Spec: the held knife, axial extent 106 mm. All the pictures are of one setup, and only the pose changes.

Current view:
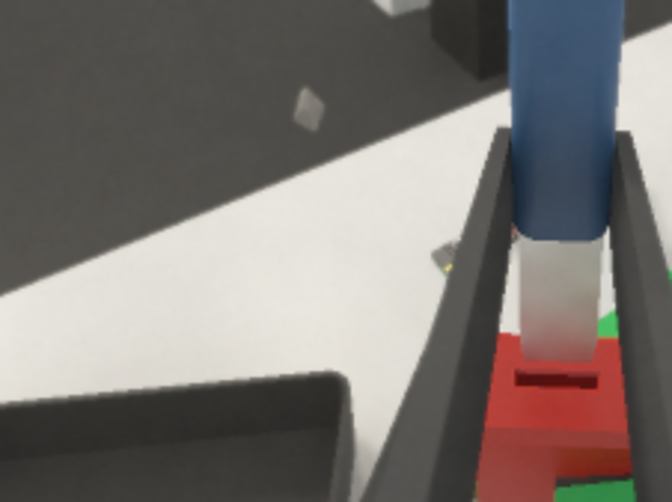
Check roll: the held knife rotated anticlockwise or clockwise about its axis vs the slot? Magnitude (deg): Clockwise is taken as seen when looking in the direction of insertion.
0°

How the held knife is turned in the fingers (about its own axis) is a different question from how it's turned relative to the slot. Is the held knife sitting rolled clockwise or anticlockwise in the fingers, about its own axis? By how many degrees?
0°

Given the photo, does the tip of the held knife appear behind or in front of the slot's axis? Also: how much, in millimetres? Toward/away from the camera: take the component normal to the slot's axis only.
0.0 mm

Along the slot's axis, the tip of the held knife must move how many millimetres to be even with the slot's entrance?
6.5 mm

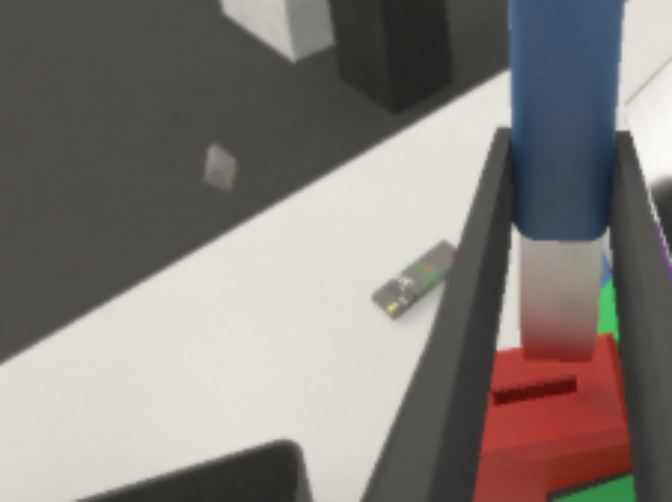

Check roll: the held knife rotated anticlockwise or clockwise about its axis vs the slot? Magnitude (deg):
Clockwise, 10°

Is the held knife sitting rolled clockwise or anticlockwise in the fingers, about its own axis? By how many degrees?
0°

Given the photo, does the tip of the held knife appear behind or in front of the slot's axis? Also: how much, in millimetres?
Behind, 3.8 mm

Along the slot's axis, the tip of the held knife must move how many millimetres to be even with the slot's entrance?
2.6 mm

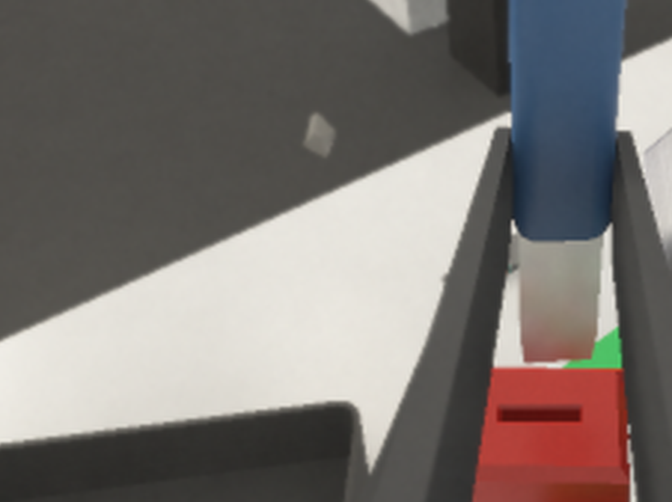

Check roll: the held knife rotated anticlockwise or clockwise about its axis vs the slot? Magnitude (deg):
Anticlockwise, 5°

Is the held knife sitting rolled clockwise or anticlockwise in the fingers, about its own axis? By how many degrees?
Anticlockwise, 5°

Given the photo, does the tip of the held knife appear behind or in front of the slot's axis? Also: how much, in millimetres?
Behind, 3.0 mm

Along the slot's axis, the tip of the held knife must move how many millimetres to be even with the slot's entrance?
11.9 mm
